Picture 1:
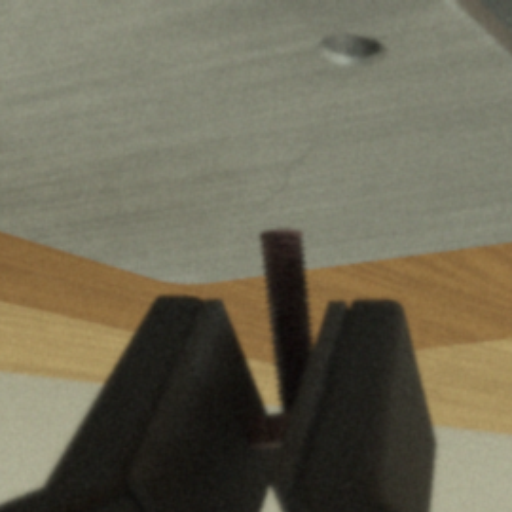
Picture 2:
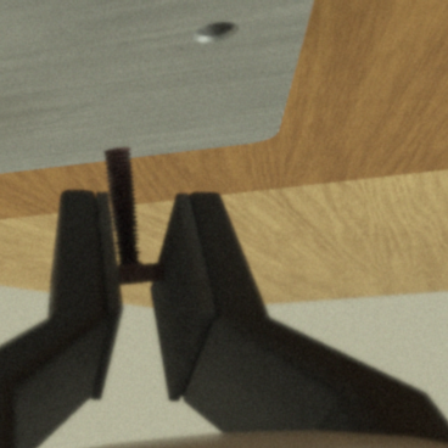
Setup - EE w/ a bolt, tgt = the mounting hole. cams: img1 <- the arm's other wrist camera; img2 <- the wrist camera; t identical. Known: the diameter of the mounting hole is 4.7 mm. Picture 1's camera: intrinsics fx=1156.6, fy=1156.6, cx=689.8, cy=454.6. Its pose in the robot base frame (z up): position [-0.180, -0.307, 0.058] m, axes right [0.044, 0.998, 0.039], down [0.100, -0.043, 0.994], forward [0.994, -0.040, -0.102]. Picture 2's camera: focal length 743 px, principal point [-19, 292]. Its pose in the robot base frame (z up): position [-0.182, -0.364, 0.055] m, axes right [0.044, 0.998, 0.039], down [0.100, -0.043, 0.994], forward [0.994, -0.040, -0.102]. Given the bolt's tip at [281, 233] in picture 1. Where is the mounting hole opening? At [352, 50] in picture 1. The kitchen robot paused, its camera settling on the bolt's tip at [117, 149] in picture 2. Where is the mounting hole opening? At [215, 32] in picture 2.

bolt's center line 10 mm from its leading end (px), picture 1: [292, 340]
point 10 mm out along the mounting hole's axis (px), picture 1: [353, 169]
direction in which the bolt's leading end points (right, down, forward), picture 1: [-0.11, -0.99, 0.00]
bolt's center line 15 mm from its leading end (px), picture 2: [128, 253]
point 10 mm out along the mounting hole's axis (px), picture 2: [220, 108]
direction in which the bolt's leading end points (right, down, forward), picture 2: [-0.11, -0.99, 0.00]
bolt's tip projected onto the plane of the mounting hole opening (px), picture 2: [112, 77]
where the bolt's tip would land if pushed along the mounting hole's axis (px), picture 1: [280, 120]
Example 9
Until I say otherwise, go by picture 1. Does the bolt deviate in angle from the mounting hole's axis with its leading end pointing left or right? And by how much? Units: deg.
left, 5.4°
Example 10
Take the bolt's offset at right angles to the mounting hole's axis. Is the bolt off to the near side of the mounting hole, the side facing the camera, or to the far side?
far
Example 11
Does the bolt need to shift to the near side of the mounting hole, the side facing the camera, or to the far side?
near
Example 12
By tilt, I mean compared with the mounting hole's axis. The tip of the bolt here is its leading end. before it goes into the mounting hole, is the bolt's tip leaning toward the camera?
yes
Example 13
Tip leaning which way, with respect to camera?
Toward the camera.
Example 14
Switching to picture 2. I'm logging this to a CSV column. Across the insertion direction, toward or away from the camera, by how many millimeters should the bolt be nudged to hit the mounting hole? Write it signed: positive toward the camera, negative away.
10
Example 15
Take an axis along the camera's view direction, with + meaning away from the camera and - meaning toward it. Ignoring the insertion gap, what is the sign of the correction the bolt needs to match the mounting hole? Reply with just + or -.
-
